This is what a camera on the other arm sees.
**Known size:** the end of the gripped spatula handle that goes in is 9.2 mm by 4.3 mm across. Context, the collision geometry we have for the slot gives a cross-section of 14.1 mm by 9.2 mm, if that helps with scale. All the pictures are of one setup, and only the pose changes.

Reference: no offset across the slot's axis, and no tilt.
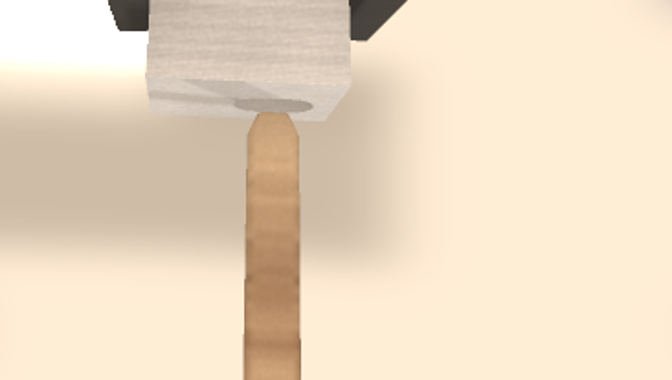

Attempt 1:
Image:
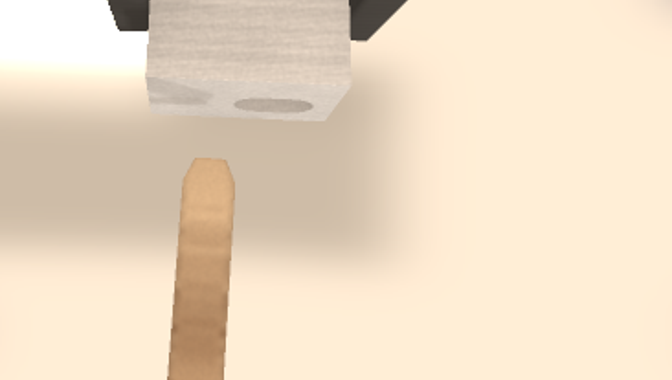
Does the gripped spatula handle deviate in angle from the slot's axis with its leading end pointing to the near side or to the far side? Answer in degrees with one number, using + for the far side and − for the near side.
-5
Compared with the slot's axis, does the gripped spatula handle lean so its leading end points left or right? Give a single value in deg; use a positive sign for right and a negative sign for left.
2

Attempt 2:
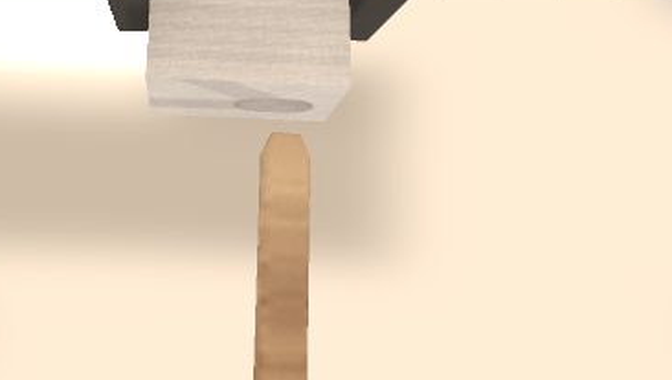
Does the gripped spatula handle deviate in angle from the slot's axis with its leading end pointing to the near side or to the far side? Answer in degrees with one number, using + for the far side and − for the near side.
-4
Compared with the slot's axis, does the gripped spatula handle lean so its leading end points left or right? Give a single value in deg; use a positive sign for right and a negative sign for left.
1
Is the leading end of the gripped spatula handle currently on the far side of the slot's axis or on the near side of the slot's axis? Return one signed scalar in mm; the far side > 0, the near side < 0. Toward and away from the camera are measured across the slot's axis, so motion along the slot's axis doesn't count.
0.8

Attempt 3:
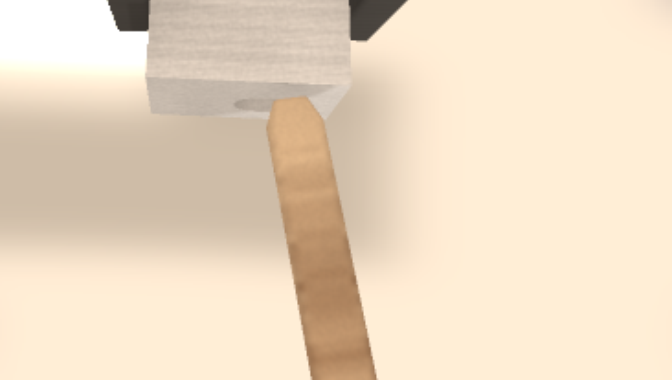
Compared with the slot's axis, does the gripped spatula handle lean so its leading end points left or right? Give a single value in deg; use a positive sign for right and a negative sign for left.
-10
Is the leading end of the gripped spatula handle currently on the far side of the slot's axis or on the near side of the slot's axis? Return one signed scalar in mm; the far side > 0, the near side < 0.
-13.6

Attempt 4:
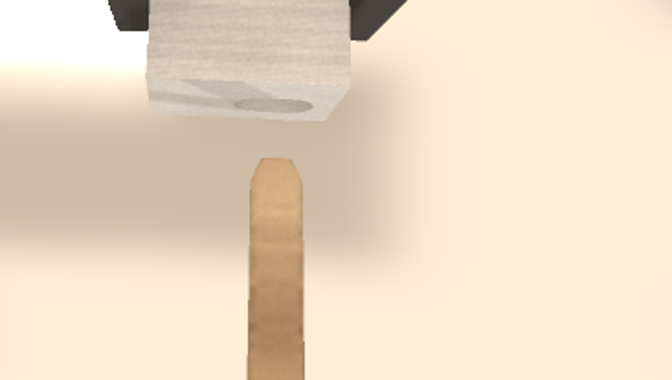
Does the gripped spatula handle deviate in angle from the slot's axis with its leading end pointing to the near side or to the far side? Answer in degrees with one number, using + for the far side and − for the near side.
3
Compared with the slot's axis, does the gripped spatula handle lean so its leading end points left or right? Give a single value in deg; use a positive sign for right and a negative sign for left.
0
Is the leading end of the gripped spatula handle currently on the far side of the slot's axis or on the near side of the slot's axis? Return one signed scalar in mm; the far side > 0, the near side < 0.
2.8

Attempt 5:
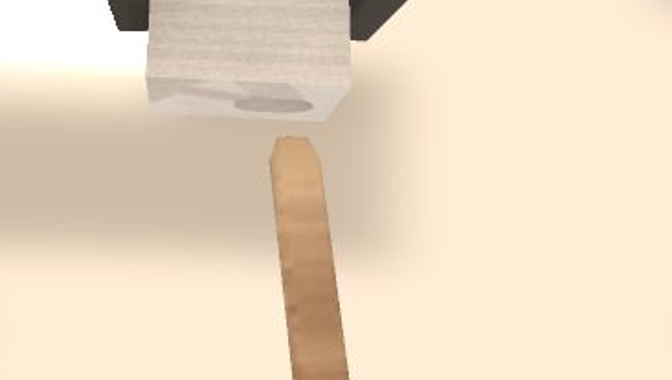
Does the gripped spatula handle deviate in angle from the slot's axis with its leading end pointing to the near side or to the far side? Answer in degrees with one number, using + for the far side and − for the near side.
1
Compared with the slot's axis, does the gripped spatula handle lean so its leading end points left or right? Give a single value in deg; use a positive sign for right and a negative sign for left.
-6
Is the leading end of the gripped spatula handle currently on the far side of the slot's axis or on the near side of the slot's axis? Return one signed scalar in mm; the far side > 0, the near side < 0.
-0.5

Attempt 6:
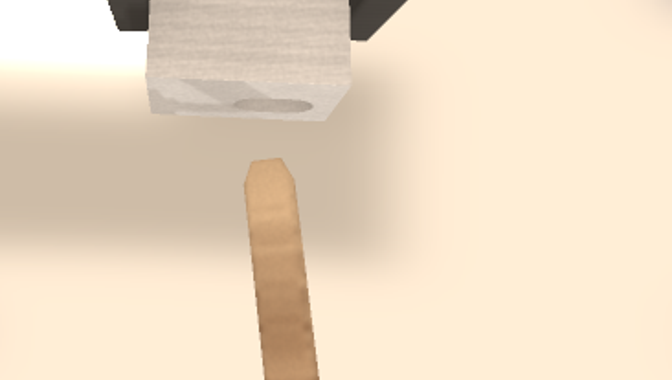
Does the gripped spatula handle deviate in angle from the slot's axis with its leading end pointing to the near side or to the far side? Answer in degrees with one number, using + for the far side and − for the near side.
-5
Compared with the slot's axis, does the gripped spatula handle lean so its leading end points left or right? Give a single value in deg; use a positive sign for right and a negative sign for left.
-7
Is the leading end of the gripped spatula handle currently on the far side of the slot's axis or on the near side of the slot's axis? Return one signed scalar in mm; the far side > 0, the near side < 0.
3.4
